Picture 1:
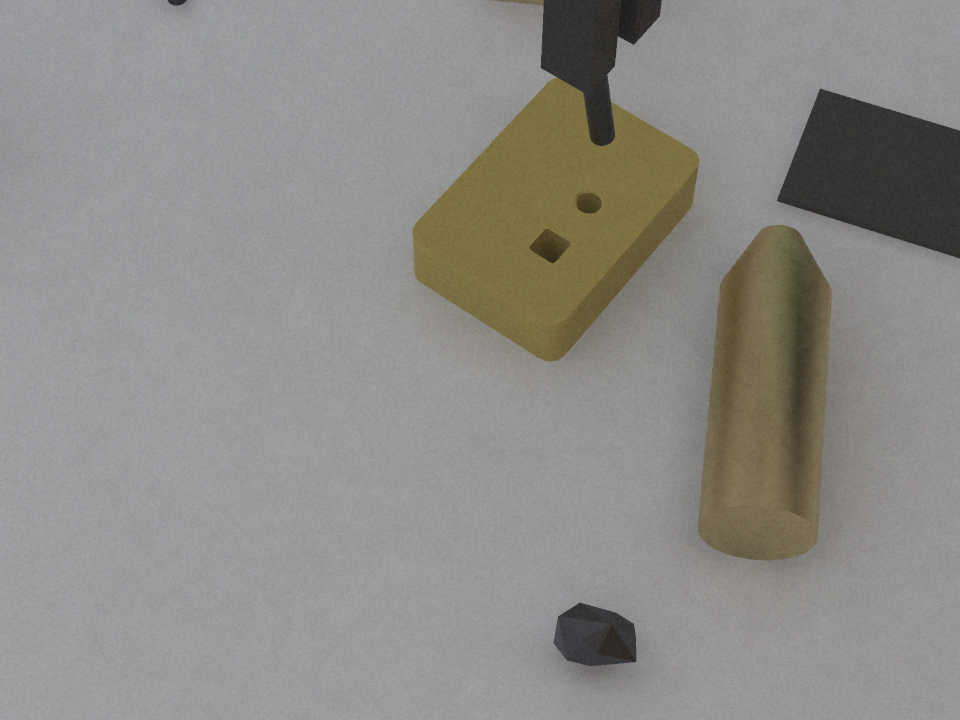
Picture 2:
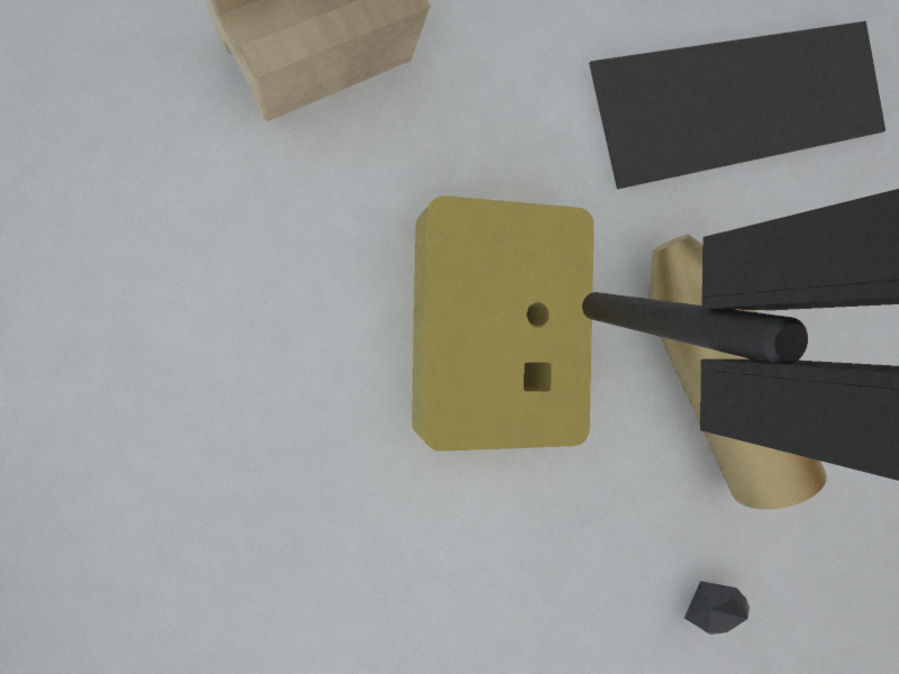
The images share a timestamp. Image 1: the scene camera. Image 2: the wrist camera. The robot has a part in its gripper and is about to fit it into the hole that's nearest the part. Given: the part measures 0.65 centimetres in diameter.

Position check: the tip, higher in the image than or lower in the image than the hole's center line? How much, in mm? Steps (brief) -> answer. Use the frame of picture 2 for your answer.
Tip at (593, 305), hole at (538, 314)
Gap along the axis ≈ 28.5 mm
Pushed straight in, it lands at (544, 310)
Its miss has a component of 3.4 px up in the image
Scale that way ≈ 3.51 px/mm
Offset = 3.4 / 3.51 = 1.0 mm
Final answer: 1.0 mm higher
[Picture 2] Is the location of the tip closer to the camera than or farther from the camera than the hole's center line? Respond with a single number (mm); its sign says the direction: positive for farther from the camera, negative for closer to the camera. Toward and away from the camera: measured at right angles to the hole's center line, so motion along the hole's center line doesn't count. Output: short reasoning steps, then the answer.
Picture 2: tip at (593, 305), hole at (538, 314)
Picture 1: tip at (602, 137), hole at (589, 201)
Let g be the gap along the axis, d the offset away from picture 2's camera, and s the offset downward in picture 2
s ≈ -1.0 mm
In picture 2 it looks 12.9 mm out along the axis: 0.39 g + 0.92 d + 0.01 s = 12.9
In picture 1 it looks 16.8 mm out along the axis: 0.58 g - 0.34 d - 0.74 s = 16.8
Solving: g = 28.8 mm, d = 1.8 mm
Final answer: 1.8
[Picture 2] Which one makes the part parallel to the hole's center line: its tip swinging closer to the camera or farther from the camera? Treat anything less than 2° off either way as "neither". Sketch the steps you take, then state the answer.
Tip at (593, 305)
50 mm back along its center line: (738, 332)
If it were straight, that would be at (763, 289)
The difference has a component of 24.8 px closer to the camera
At about 5.71 px/mm, that's 24.8 / 5.71 = 4.3 mm
Its tail end leans asin(4.3 / 50) = 5° that way, so its tip points farther from the camera
Final answer: closer
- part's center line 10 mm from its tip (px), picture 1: (599, 114)
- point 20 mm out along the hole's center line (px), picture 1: (593, 156)
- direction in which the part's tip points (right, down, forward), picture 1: [0.13, 0.47, 0.88]
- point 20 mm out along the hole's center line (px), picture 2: (570, 311)
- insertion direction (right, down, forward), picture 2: [-0.26, -0.02, 0.97]
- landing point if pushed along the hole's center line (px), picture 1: (596, 202)
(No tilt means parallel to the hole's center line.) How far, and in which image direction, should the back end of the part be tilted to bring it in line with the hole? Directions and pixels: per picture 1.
7° to the right
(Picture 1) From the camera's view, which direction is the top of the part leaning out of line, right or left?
Left
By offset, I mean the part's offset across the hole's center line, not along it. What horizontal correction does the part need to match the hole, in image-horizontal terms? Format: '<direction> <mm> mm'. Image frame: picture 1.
left 2.0 mm
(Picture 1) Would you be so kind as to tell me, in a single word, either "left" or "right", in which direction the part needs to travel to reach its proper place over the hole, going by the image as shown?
left
